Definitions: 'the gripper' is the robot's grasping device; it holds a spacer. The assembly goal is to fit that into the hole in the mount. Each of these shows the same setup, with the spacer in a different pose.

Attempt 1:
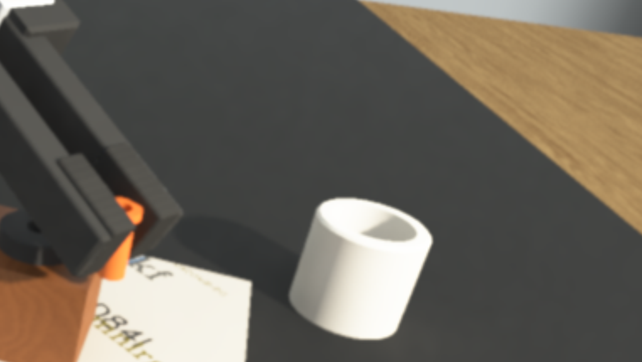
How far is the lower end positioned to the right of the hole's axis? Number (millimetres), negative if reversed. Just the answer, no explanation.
18.7

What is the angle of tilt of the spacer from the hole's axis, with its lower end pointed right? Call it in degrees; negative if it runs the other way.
1

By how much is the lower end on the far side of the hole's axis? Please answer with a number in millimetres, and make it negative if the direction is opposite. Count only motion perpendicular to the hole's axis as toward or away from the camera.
-17.5

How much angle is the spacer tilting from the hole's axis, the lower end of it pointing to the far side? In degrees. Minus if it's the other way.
2

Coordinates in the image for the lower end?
(110, 273)

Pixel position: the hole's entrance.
(39, 227)

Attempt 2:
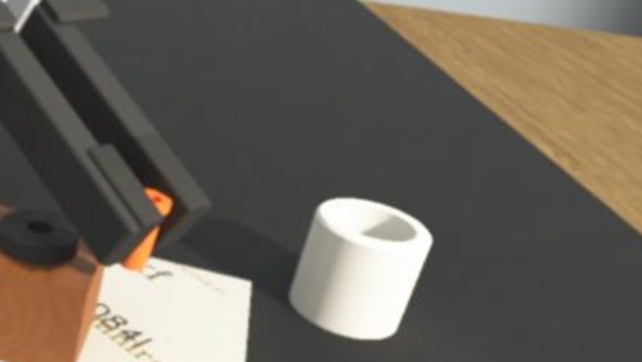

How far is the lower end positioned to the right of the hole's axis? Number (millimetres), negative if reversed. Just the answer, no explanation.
23.2

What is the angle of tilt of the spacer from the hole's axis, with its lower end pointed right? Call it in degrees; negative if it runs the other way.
-5

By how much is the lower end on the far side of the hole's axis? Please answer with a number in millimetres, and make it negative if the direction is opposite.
-13.9

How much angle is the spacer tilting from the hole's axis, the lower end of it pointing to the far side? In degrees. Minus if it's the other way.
-1

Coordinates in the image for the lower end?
(131, 264)

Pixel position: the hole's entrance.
(39, 227)

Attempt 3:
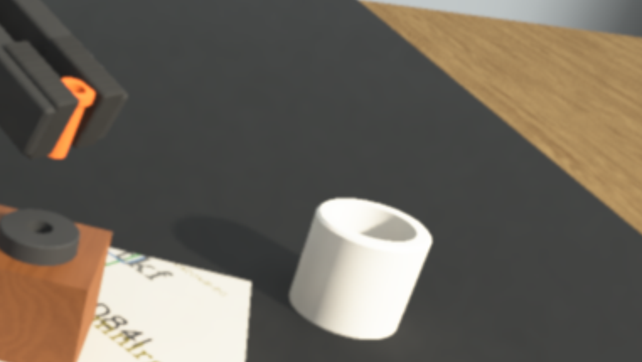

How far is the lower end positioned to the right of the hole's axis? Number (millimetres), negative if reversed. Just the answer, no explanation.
0.2

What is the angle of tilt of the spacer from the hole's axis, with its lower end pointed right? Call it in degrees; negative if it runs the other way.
-10

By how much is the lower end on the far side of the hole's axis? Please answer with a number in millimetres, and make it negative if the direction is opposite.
2.1

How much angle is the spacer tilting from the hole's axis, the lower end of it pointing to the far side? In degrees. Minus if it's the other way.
8

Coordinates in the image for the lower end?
(52, 150)

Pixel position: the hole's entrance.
(39, 227)

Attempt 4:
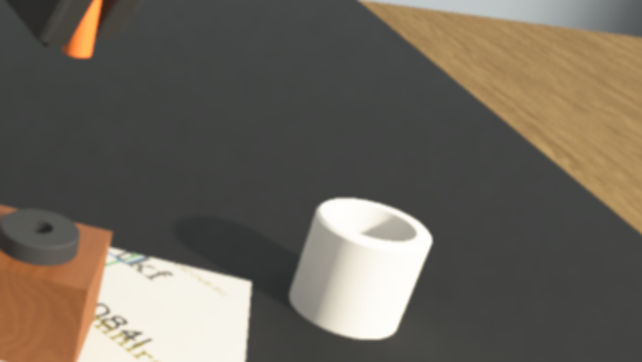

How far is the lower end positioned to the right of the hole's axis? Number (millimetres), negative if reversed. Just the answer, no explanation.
2.0

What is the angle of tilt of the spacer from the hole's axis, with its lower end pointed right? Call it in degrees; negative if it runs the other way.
-1

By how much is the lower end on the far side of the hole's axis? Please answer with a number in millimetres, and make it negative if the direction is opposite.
-2.1

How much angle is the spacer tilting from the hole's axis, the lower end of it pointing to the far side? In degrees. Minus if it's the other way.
-1

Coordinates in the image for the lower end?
(76, 53)

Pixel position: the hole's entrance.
(39, 227)

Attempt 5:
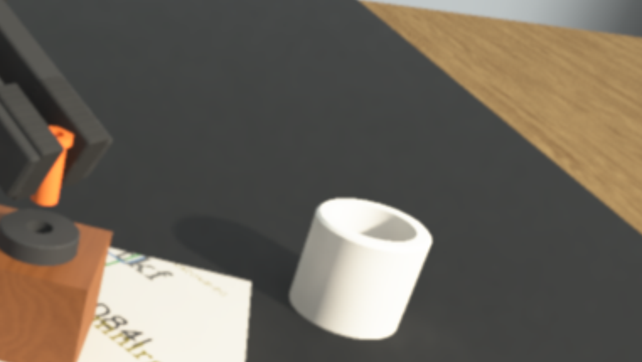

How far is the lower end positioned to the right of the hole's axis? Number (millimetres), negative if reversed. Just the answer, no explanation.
0.0

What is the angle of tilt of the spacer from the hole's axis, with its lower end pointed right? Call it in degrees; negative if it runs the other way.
0

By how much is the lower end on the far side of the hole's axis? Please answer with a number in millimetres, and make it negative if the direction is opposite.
0.0

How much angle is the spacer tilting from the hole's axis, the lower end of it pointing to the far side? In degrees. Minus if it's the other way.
0

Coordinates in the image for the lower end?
(44, 199)

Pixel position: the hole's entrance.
(39, 227)

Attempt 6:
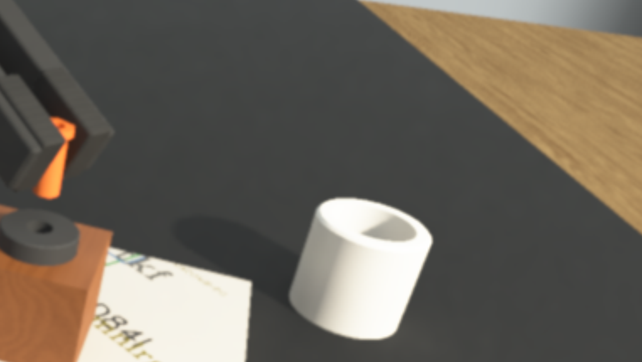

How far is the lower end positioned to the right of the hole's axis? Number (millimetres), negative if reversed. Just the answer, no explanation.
0.0

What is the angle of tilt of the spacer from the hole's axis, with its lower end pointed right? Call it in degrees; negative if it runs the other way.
0

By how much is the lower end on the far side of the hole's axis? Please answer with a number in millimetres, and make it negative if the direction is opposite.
0.0

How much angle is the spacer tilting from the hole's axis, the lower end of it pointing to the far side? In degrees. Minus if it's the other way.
0

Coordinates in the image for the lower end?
(45, 191)

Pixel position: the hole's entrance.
(39, 227)
